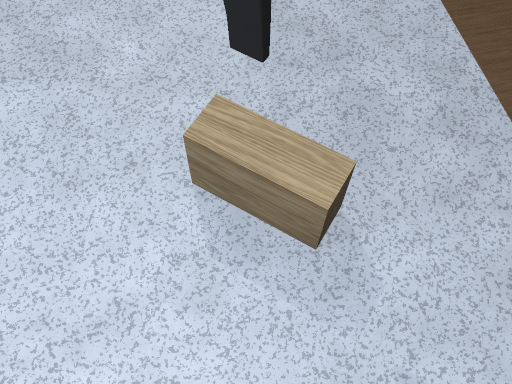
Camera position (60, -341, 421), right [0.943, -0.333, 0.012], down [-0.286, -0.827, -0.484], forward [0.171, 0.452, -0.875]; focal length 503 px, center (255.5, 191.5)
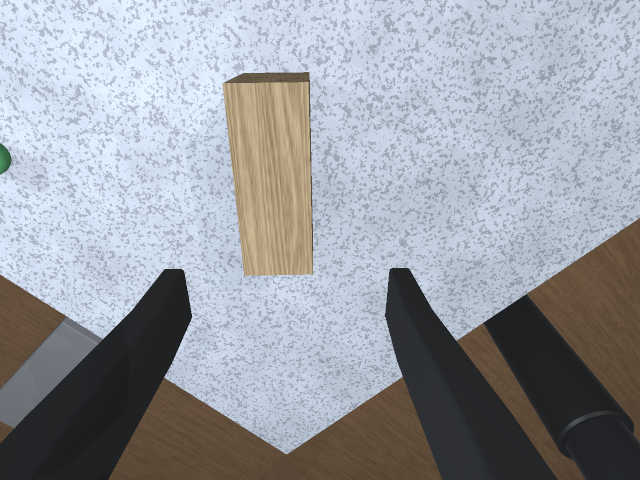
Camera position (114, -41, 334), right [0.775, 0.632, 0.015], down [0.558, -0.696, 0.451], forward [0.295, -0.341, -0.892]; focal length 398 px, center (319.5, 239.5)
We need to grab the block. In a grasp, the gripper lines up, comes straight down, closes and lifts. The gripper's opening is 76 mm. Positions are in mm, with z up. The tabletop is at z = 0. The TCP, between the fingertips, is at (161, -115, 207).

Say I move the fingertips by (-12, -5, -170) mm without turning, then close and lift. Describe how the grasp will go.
It's held firmly, and lifts cleanly.

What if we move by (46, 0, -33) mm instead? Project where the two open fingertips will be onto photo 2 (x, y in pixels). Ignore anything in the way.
(289, 304) and (443, 303)

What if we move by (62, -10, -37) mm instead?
(302, 328) and (448, 327)

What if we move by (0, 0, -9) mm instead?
(194, 282) and (383, 281)

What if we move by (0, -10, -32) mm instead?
(196, 268) and (360, 268)

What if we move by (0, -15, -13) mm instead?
(178, 300) and (358, 299)

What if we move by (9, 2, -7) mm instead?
(214, 292) and (402, 291)

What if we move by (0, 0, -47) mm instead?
(215, 239) and (371, 239)

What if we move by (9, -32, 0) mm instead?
(166, 356) and (348, 354)
